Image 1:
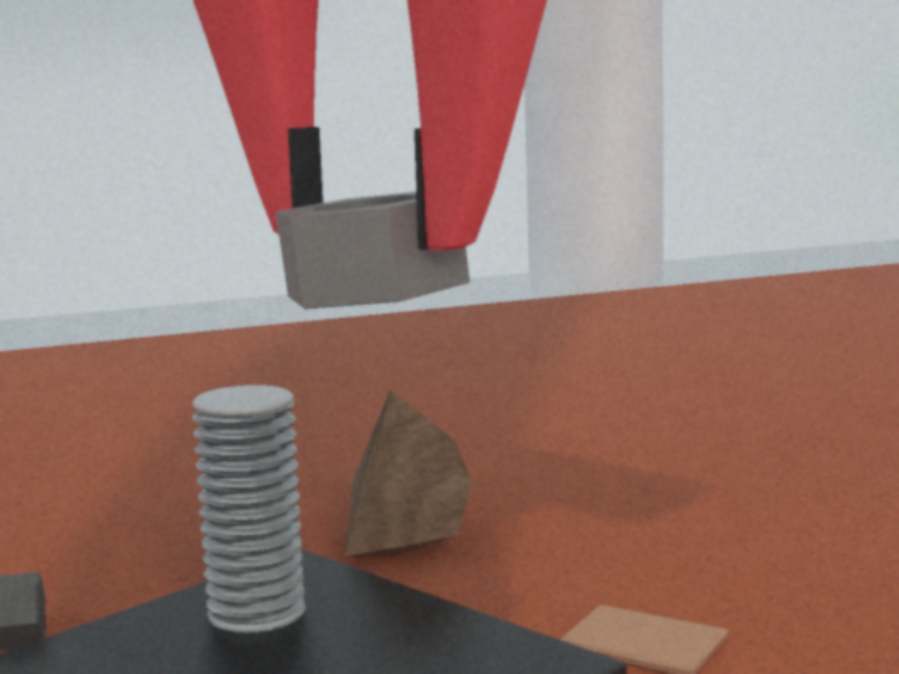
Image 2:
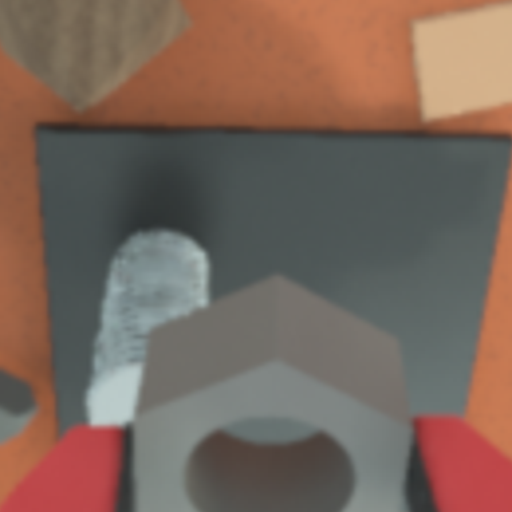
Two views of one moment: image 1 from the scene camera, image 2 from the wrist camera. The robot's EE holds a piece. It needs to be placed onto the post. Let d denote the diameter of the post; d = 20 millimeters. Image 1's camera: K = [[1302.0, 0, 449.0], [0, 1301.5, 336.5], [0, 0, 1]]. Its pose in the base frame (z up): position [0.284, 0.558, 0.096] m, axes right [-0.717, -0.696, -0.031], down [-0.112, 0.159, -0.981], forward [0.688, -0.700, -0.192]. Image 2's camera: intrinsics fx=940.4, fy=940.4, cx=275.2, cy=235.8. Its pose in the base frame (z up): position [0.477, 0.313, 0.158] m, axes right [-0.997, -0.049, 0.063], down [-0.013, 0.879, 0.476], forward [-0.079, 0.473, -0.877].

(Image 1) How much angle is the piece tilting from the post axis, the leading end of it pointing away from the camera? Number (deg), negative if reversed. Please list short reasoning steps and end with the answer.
If it were straight, the piece would be seen about 81° from end-on
It's seen about 82° from end-on
Its tail end leans 82 - 81 = 1° away from the camera, so its leading end points towards the camera
Answer: -1
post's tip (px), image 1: (242, 396)
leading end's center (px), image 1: (377, 290)
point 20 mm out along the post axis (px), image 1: (236, 294)
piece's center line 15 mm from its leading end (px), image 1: (367, 213)
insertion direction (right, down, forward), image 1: [0.03, 0.98, 0.19]
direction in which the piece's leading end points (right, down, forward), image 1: [0.12, 0.98, 0.18]
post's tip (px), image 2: (148, 412)
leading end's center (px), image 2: (271, 387)
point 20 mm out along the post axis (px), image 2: (140, 502)
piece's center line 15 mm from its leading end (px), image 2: (269, 469)
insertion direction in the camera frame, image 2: [-0.06, -0.48, 0.88]
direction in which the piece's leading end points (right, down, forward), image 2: [0.01, -0.52, 0.85]
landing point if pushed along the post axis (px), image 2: (263, 308)
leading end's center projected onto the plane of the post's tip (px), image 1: (381, 389)
